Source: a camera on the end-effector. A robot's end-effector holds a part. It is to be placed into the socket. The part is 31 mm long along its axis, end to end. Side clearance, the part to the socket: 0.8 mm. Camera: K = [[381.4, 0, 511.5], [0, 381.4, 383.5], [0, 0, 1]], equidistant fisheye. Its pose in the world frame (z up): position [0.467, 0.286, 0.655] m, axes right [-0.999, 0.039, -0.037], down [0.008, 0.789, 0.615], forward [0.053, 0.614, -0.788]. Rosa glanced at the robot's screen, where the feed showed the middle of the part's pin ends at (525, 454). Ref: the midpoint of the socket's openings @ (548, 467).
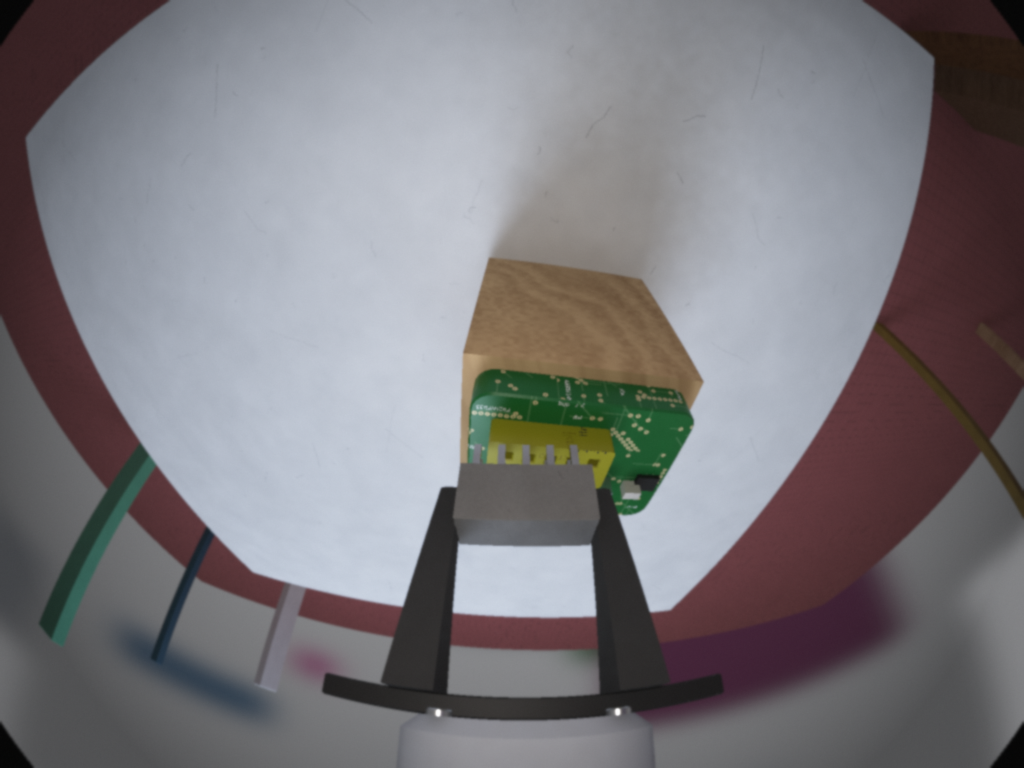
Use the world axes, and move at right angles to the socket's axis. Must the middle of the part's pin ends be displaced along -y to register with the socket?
No
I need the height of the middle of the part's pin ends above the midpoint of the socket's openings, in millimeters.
3 mm
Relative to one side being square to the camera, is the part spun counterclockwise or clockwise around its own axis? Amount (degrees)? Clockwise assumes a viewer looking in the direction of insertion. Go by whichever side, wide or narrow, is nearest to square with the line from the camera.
Clockwise, 2 deg
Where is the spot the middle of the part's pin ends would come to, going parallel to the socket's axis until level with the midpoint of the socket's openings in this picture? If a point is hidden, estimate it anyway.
(525, 447)
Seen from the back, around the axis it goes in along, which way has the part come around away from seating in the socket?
Counterclockwise
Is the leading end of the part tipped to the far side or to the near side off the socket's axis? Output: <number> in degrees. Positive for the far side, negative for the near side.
-2
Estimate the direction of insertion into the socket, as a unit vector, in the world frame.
[0.00, 0.00, -1.00]
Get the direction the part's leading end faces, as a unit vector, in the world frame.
[0.02, -0.03, -1.00]
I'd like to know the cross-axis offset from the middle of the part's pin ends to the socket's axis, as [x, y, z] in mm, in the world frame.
[-8.4, 10.7, 0.0]
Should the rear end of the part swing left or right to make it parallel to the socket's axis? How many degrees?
Left, 1 deg
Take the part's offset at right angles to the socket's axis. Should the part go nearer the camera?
No
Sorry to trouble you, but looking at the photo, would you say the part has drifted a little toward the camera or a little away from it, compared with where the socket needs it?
toward
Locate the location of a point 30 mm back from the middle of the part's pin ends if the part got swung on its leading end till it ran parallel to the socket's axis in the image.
(524, 530)
